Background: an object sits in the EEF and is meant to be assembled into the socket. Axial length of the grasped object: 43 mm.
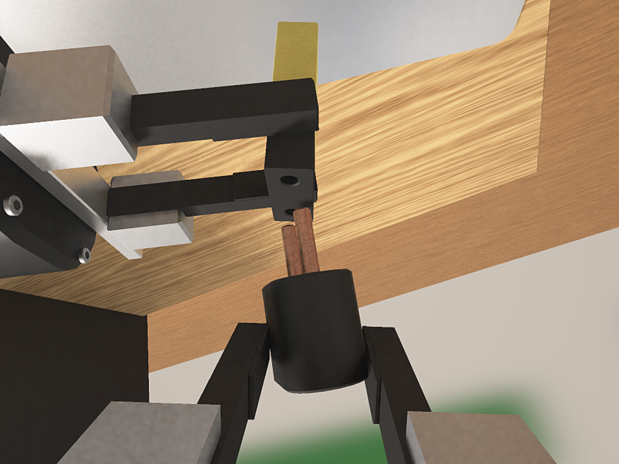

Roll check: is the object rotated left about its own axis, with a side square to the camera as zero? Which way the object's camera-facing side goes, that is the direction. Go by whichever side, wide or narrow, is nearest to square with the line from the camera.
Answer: No
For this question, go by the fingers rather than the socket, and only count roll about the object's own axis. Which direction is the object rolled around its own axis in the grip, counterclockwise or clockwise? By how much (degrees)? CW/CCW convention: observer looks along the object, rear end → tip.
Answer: 14° clockwise
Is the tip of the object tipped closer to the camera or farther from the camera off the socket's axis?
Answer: Closer
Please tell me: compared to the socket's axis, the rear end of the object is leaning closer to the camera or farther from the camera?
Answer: Farther
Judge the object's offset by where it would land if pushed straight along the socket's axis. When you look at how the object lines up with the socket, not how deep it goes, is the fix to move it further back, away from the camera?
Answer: Yes
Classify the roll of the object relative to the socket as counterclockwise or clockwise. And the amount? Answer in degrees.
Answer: 13° clockwise
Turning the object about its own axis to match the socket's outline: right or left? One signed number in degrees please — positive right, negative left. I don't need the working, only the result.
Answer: -13
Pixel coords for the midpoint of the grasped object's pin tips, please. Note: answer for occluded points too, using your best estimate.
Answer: [294, 218]
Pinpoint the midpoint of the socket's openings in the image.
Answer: [291, 198]
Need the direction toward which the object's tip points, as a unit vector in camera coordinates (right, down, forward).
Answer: [-0.16, -0.97, 0.18]
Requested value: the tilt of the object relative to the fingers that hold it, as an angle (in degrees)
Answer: 71
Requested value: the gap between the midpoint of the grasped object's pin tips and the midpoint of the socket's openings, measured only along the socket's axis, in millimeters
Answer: 7.5
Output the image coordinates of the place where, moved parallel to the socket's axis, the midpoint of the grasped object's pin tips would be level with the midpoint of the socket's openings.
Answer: [295, 194]
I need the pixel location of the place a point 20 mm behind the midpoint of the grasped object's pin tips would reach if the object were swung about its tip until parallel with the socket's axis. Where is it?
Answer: [290, 289]
